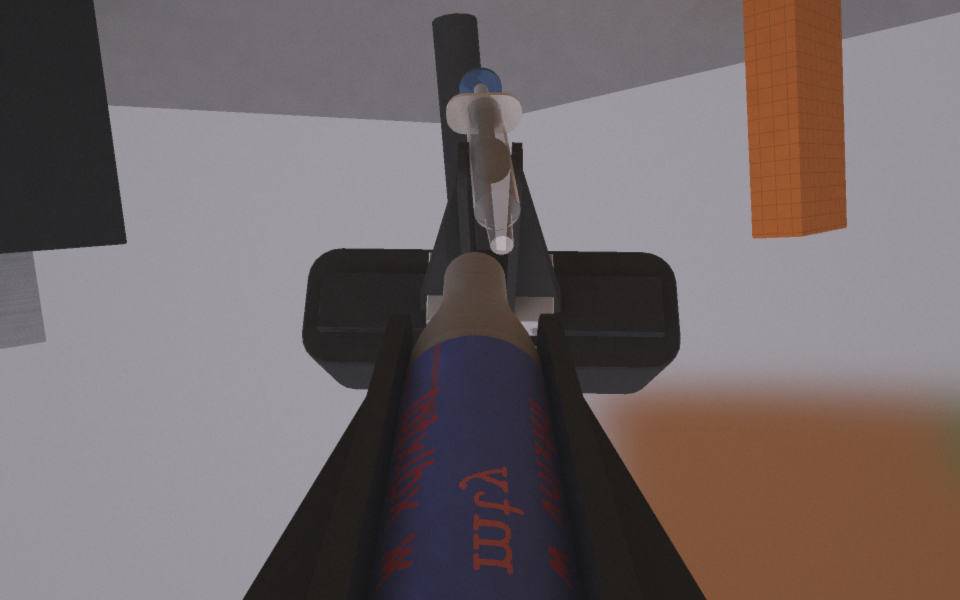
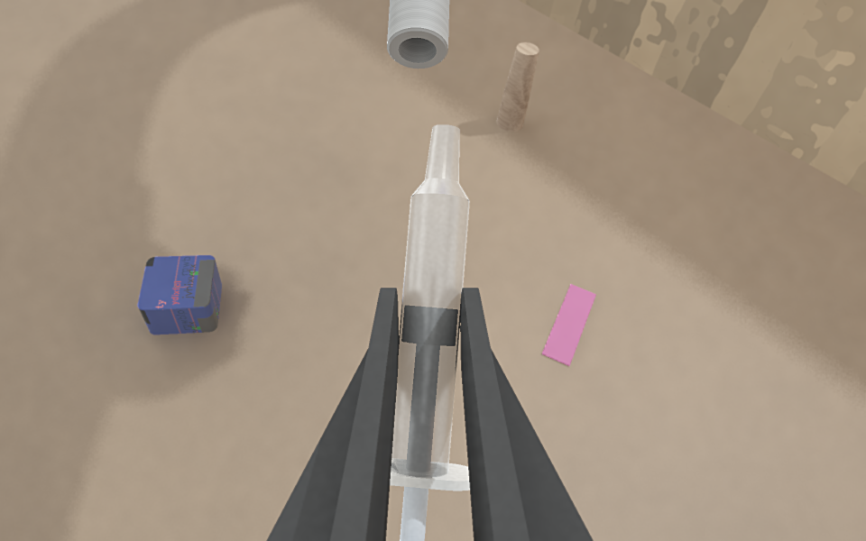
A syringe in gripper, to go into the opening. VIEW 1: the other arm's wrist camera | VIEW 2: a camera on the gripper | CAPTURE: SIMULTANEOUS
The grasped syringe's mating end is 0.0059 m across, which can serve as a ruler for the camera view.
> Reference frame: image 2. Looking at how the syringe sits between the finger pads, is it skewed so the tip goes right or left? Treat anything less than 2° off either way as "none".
Right

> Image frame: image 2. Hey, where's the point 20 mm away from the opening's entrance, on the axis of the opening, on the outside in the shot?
[413, 148]

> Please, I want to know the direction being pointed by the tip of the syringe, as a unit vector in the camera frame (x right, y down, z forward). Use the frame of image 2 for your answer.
[0.08, -0.99, 0.07]

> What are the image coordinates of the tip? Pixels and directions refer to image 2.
[446, 128]

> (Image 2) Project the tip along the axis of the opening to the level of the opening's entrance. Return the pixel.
[448, 52]

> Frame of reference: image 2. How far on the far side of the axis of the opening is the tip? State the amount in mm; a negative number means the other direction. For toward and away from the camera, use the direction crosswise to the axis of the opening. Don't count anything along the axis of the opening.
+0.1

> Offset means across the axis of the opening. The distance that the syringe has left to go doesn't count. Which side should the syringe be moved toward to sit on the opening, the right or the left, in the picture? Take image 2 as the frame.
left

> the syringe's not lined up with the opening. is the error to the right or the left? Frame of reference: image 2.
to the right

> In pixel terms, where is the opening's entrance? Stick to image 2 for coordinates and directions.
[417, 50]

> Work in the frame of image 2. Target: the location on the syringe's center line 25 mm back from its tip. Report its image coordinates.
[434, 274]

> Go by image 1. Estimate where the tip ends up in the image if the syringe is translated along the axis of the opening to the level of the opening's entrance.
[505, 278]

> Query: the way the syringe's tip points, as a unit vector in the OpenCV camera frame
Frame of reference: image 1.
[0.05, 0.66, -0.75]

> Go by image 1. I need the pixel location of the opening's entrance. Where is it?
[474, 279]

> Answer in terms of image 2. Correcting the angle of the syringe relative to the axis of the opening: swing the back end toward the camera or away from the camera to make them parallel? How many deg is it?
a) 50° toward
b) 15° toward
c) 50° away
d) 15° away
b

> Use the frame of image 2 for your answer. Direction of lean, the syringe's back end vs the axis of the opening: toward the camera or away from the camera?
Away

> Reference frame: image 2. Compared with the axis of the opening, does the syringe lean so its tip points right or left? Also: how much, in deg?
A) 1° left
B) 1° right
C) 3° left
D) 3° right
D

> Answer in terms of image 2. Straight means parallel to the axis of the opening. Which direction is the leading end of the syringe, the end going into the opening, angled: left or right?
right

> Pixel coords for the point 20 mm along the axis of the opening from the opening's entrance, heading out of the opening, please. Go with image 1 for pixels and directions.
[474, 238]

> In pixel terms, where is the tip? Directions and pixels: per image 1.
[502, 245]

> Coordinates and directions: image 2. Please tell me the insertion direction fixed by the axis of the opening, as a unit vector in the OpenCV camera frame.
[0.03, -0.94, 0.33]

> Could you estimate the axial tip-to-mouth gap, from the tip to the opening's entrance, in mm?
15.8

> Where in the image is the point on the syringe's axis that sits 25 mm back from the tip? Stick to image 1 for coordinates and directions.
[492, 179]
